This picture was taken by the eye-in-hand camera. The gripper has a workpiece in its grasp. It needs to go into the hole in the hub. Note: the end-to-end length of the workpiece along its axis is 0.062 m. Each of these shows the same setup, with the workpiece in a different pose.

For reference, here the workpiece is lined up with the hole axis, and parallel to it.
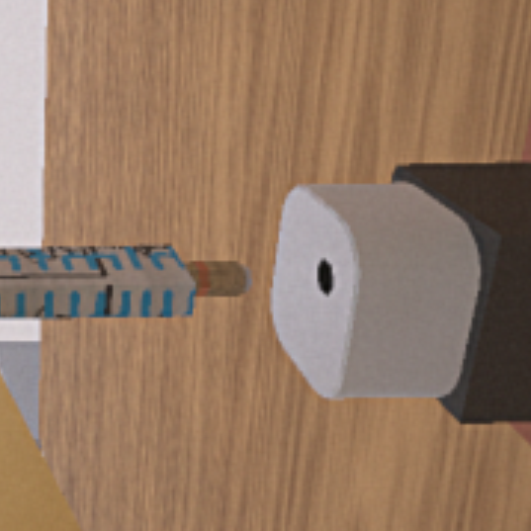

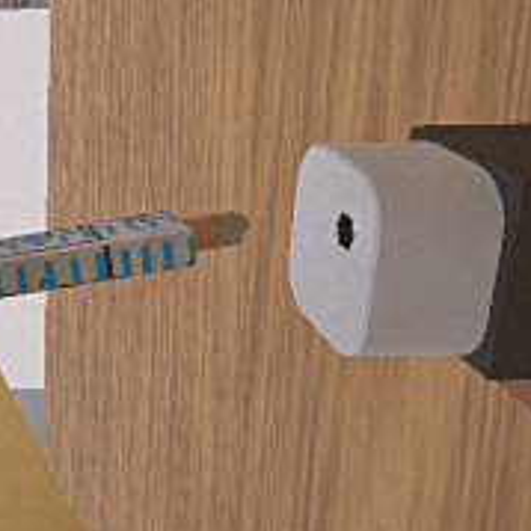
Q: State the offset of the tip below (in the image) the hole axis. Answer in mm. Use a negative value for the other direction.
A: -0.9

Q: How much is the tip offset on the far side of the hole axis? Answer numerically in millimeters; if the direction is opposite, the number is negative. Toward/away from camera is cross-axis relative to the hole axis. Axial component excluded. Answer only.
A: 1.3

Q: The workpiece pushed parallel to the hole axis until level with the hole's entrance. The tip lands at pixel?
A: [339, 224]

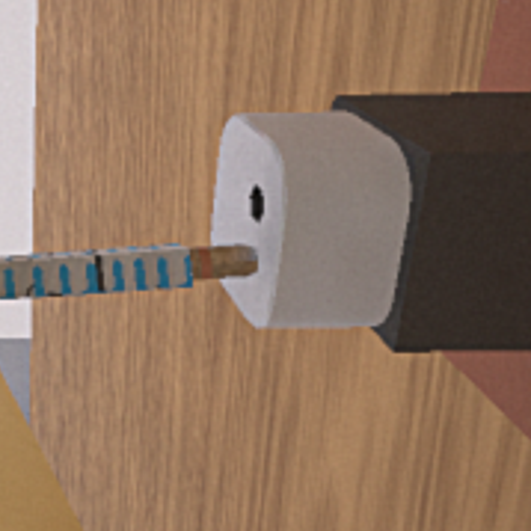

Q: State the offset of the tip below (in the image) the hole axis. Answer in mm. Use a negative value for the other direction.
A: 6.9

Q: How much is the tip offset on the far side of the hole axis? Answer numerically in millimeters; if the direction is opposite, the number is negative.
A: -2.5

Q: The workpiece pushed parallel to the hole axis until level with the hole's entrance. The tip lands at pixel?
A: [267, 258]

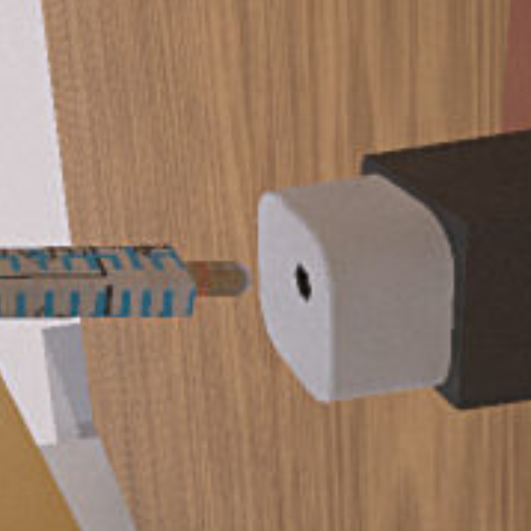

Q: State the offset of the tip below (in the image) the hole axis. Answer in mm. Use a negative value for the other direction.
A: -1.6

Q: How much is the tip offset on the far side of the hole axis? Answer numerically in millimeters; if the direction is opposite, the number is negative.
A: -0.5

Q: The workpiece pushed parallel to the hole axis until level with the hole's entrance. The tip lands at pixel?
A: [301, 270]

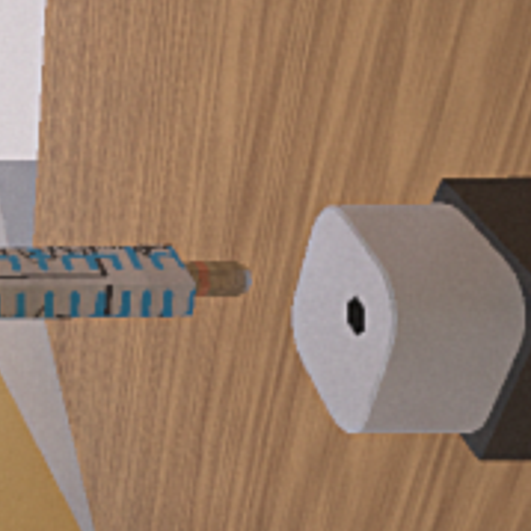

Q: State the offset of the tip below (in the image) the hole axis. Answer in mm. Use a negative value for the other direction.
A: -4.9

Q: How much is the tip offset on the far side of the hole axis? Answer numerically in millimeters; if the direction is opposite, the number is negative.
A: 5.8

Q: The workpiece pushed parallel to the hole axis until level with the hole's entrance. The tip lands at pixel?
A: [331, 277]

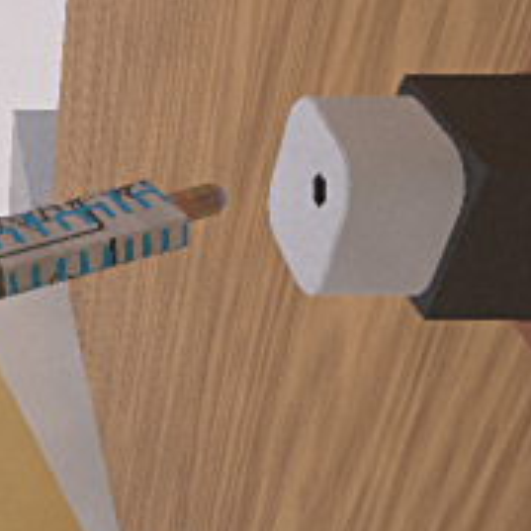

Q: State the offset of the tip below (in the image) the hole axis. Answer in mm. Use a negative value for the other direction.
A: 0.9

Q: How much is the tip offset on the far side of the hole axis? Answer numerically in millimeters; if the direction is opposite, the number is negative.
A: -1.0

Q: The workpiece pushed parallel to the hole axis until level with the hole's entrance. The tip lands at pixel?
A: [322, 196]

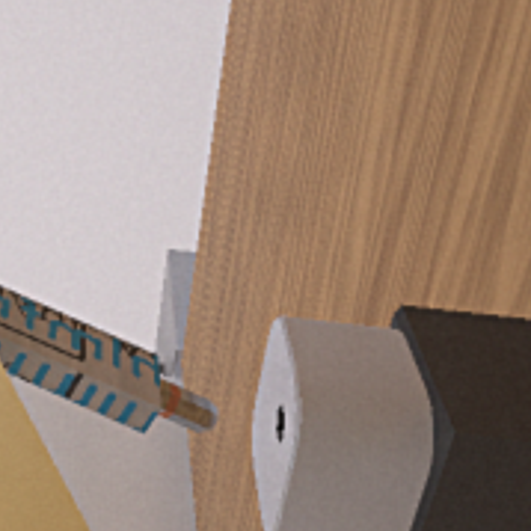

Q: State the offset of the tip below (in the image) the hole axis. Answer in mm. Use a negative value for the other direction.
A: 0.8

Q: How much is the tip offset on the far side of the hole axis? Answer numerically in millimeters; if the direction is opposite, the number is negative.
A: -1.0

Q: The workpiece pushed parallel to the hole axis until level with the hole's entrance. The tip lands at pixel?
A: [282, 430]

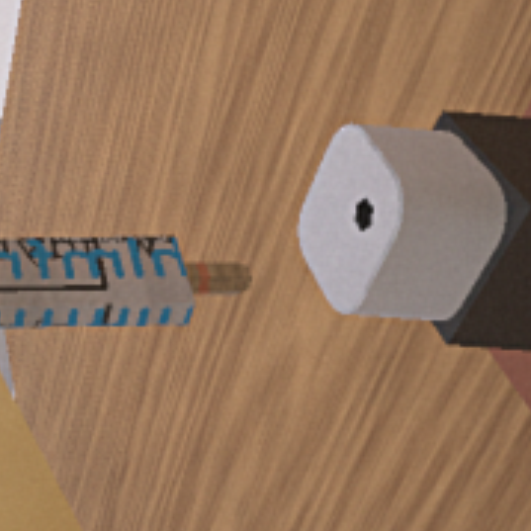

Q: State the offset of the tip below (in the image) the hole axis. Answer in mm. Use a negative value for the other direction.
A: 9.9

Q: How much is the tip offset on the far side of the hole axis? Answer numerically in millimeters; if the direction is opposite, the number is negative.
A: -12.5

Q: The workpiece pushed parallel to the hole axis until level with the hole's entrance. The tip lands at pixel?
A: [414, 290]
